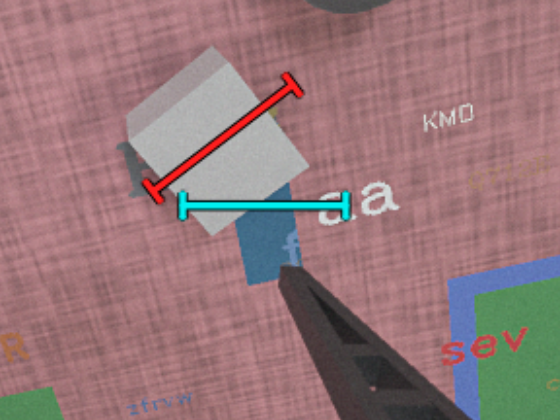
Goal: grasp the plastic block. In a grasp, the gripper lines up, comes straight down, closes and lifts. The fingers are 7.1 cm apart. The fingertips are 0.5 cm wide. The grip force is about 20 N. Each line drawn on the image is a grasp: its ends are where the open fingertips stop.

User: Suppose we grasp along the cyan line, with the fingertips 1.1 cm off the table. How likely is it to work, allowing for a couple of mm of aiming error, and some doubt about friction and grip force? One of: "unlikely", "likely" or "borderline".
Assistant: unlikely
